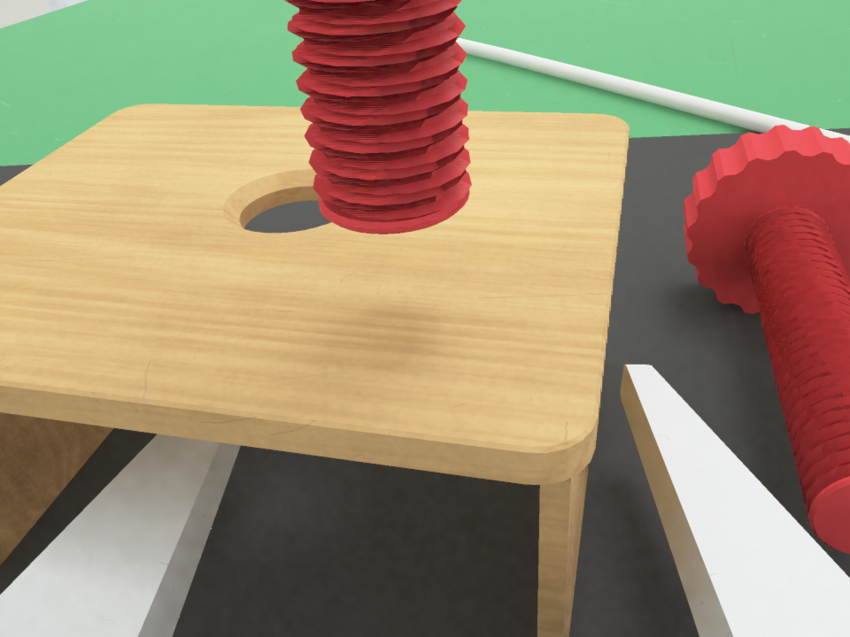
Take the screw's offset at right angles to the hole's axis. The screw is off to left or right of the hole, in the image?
Right
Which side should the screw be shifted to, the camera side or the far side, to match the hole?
The far side, 35.2 mm.
